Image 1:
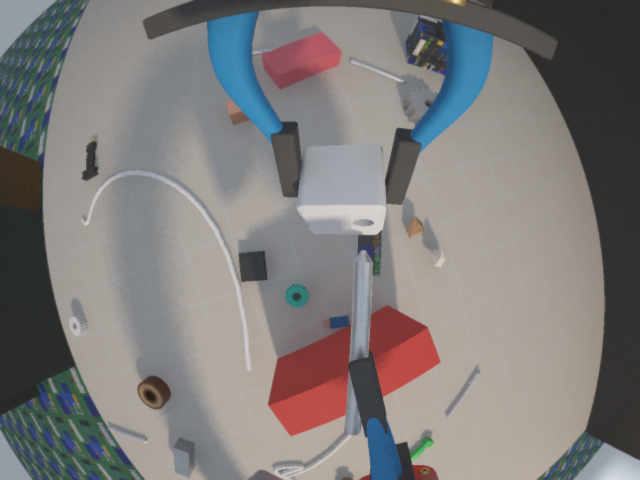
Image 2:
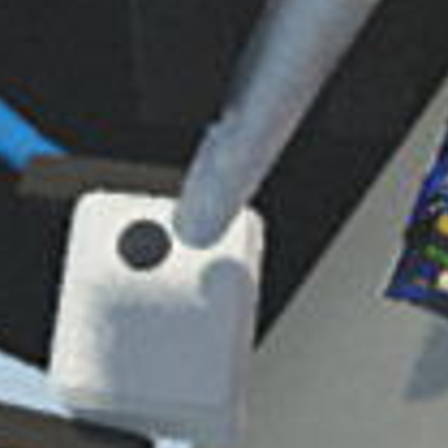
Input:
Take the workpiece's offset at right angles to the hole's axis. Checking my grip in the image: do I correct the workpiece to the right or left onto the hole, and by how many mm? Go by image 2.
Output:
Left, 6.6 mm

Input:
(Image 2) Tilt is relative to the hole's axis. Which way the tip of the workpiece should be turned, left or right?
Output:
It should be turned to the right.

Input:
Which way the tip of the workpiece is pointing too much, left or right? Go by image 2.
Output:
It points too much to the left.

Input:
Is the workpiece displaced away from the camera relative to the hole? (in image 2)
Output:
No

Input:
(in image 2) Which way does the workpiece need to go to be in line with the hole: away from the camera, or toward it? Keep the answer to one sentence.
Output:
It needs to go away from the camera.

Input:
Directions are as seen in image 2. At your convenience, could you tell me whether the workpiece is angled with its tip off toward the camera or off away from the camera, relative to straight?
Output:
Away
